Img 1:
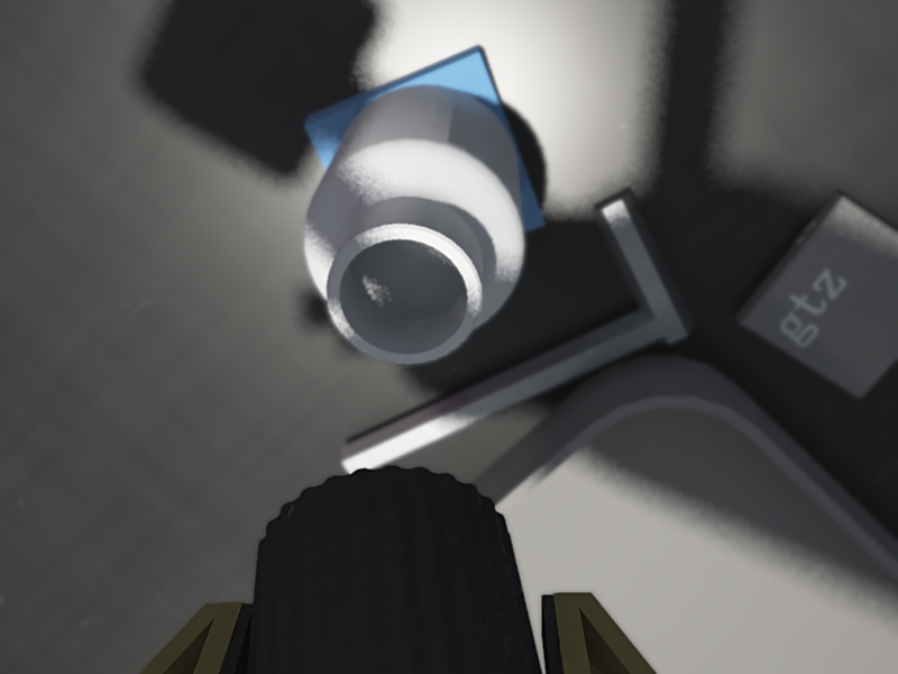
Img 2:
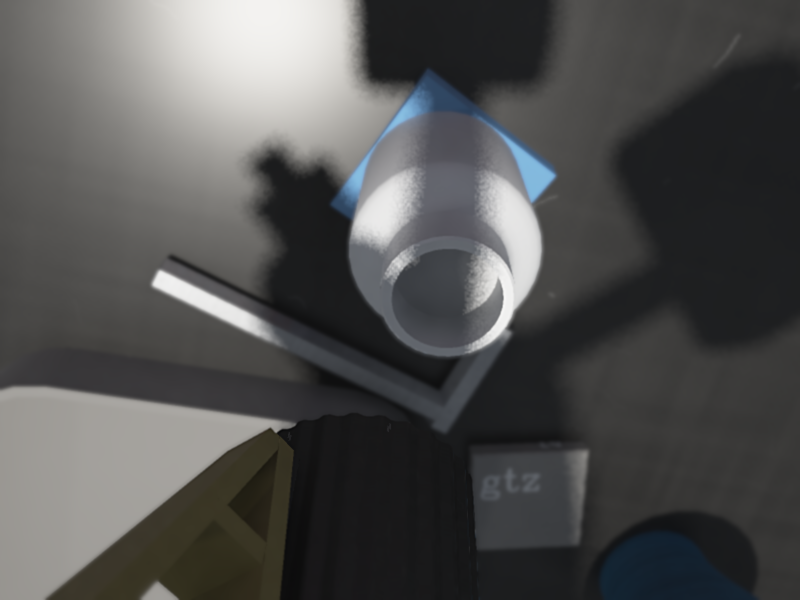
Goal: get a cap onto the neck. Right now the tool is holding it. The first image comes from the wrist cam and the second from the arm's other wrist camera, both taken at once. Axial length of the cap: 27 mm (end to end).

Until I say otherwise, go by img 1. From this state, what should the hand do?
Tilt the cap's back end 10° left and 4° to the near side, pivoting on its leading end. Move the cap 4 mm left and 15 mm to the near side. Then push it straight on.
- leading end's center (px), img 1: [386, 558]
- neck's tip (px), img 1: [403, 298]
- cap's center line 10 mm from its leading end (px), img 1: [391, 629]
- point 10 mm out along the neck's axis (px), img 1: [397, 330]
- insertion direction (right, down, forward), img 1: [0.04, -0.49, 0.87]
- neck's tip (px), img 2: [447, 300]
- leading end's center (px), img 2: [359, 491]
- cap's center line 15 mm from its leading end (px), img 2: [350, 595]
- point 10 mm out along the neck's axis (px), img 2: [449, 328]
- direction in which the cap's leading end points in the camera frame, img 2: [0.03, -0.62, 0.78]
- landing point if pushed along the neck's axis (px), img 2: [376, 341]
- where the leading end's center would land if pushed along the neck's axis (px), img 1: [412, 383]
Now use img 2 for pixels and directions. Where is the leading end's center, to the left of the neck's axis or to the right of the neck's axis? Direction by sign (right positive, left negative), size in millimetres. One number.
-12
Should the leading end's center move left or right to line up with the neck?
right
